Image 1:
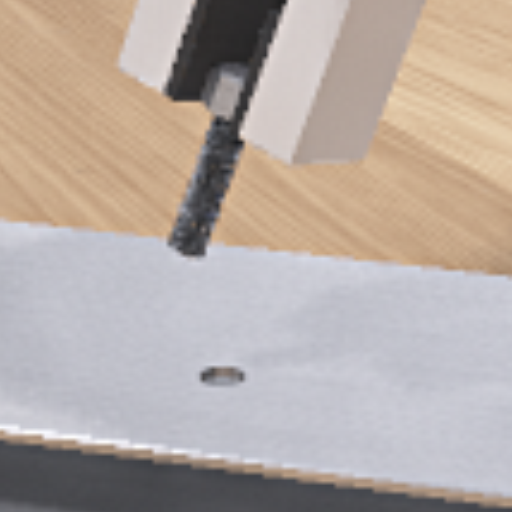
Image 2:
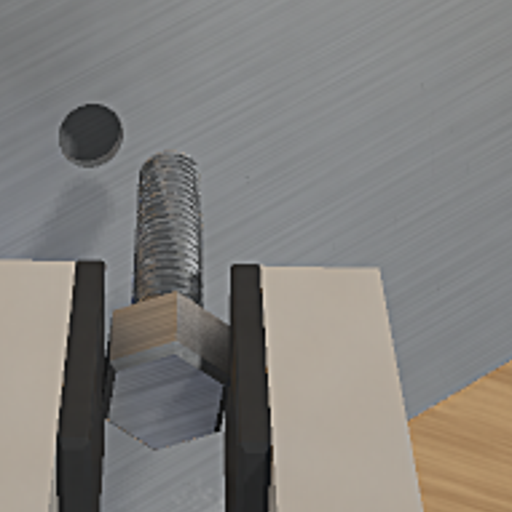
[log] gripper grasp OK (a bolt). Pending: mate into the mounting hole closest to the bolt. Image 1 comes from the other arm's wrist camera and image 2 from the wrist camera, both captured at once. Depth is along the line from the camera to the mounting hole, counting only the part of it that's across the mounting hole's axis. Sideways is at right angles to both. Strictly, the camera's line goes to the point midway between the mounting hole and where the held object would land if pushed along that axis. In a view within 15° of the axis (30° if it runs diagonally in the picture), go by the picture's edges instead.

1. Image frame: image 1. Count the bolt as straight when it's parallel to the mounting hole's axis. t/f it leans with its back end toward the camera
false

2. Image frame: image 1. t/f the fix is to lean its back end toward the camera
true

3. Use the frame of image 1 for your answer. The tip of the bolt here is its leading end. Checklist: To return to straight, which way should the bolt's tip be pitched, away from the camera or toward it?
The tip should be pitched 3° away from the camera.

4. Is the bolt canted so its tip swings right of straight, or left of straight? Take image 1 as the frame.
Left

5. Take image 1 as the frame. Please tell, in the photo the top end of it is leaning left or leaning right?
right

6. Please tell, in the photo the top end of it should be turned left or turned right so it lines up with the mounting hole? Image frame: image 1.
left

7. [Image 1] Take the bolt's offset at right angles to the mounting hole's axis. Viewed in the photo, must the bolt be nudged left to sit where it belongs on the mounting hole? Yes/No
No

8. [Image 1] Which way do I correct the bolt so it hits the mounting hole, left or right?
right

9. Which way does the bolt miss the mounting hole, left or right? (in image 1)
left
